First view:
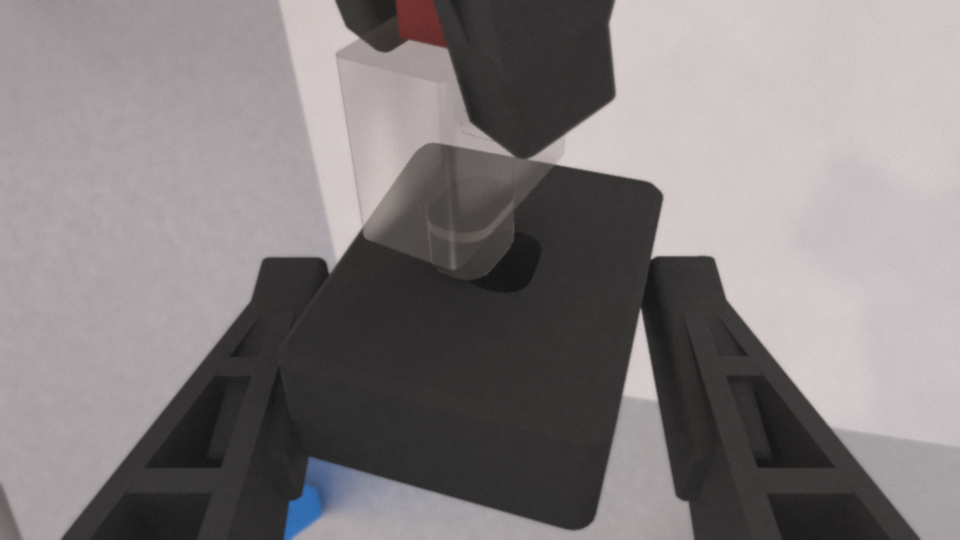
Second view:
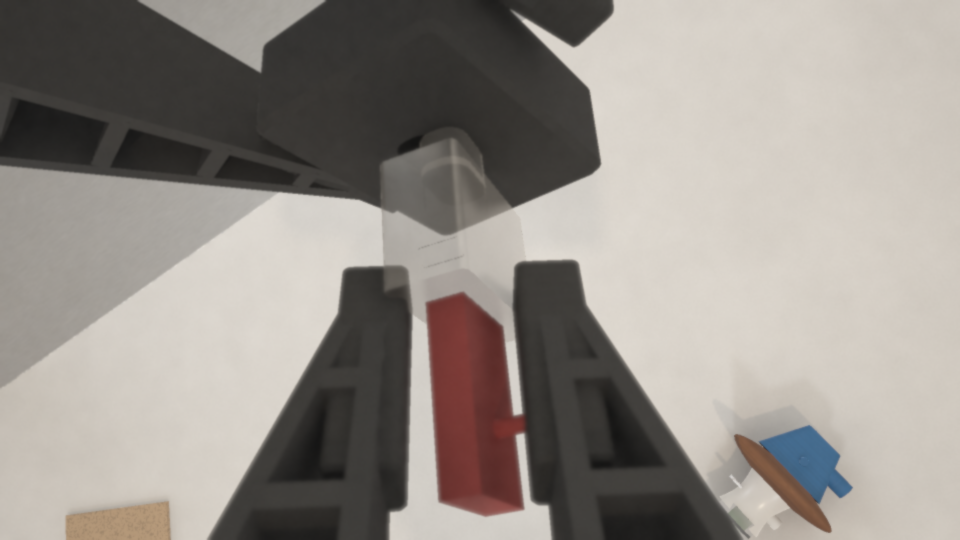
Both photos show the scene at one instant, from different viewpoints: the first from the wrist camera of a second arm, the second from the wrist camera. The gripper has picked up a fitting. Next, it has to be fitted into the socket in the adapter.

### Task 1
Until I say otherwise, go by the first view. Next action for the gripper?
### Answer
Tilt the fitting's tail end 3° to the right, pivoting on its leading end. Twist it 13° anticlockwise, as seen from its tail end. Move the fitting 3.7 mm to the right and 1.1 mm toward the viewer. Then slide it straight in.

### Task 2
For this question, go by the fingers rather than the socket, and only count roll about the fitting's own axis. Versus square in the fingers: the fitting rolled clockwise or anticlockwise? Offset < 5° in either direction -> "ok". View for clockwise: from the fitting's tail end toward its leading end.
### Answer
anticlockwise

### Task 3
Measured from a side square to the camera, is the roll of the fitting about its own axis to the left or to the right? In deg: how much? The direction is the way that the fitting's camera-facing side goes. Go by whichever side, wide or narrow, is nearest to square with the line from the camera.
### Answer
32° left
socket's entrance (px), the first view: [503, 259]
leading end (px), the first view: [472, 250]
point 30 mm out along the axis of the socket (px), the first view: [517, 8]
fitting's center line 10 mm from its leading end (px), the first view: [470, 179]
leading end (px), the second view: [450, 148]
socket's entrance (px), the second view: [431, 156]
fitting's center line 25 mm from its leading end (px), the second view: [464, 293]
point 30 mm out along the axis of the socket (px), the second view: [438, 334]
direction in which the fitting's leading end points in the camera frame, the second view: [-0.09, -0.88, 0.47]
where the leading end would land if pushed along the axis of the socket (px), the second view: [450, 146]
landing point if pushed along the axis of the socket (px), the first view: [472, 252]

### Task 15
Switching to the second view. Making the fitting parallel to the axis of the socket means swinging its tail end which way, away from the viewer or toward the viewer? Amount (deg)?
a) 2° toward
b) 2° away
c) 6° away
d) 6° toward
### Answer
b

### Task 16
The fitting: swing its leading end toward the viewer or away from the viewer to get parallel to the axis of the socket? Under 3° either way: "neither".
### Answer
neither

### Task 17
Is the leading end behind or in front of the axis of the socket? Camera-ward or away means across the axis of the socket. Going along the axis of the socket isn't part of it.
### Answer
in front

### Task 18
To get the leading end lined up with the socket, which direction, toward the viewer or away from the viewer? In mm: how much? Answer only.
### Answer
2.3 mm away
